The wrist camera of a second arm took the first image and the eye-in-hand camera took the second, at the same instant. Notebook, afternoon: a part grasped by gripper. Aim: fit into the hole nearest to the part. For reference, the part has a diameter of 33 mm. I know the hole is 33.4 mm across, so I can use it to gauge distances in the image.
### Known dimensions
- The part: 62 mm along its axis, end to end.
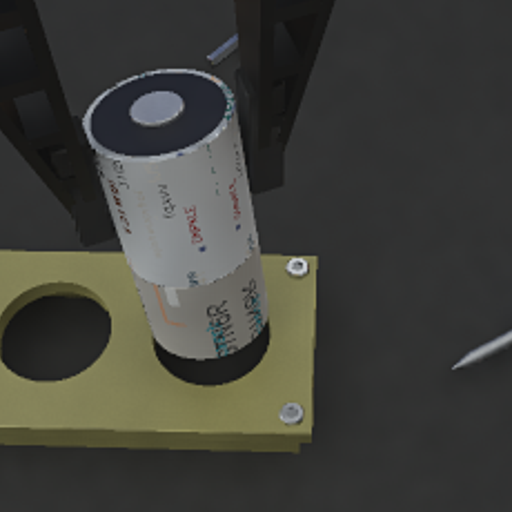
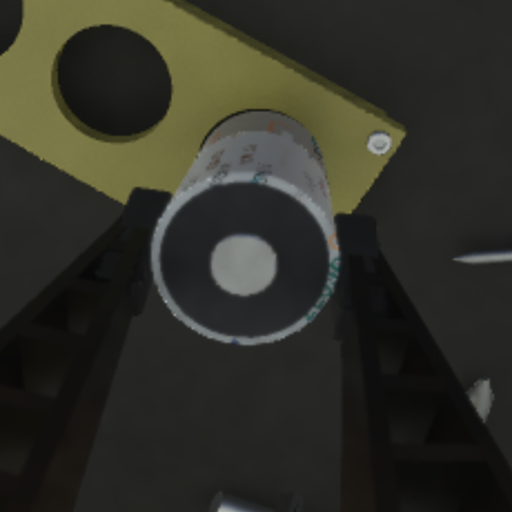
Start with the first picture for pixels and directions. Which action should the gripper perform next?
Swing the part's back end 2.8° right and 10.9° to the near side, pivoting on its leading end. Shift the part 1.7 mm to the near side. Then slide it straight in.

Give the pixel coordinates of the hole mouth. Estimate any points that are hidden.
(211,334)

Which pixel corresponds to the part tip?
(209,314)

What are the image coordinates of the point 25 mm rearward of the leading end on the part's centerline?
(191,243)

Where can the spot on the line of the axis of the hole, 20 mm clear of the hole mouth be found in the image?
(203,291)

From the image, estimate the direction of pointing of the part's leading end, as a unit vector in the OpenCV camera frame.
[0.11, 0.55, 0.83]

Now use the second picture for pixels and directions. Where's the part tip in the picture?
(261,173)

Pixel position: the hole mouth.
(259,166)

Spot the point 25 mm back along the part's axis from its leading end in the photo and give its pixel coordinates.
(255,202)

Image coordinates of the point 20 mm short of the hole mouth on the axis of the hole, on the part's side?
(254,202)

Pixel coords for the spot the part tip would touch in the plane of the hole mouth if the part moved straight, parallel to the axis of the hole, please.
(262,161)

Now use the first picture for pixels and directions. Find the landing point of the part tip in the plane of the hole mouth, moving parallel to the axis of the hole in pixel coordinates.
(212,328)

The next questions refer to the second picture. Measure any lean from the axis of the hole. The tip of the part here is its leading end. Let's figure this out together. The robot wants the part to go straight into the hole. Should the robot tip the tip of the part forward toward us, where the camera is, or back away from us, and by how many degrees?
Forward toward us, 11.2 degrees.

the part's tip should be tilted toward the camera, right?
yes
